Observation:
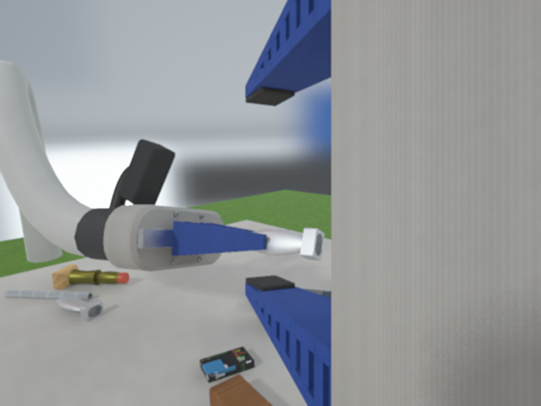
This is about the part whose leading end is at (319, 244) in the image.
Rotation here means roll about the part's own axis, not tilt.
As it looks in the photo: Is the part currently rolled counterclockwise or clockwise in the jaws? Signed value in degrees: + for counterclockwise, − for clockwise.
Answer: -15

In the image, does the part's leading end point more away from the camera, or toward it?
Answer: Toward
